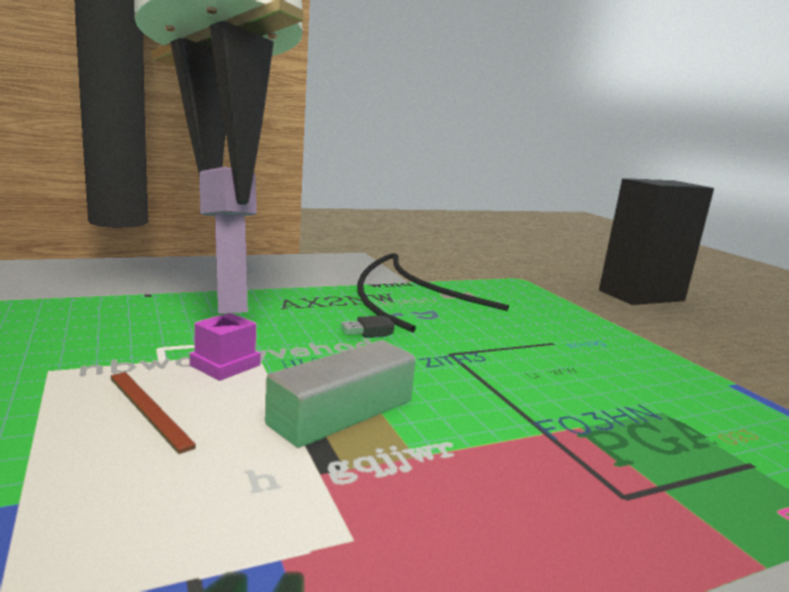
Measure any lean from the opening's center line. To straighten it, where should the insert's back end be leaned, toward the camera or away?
It should be leaned toward the camera.
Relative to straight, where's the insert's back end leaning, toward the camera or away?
It's leaning away from the camera.
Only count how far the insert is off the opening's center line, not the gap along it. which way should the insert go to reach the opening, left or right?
left
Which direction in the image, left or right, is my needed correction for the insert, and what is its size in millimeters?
Left, 3.2 mm
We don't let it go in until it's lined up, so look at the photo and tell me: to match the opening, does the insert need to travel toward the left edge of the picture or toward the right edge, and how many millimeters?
Toward the left edge, 3.2 mm
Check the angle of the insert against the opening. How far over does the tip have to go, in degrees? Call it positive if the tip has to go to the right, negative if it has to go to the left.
-2°
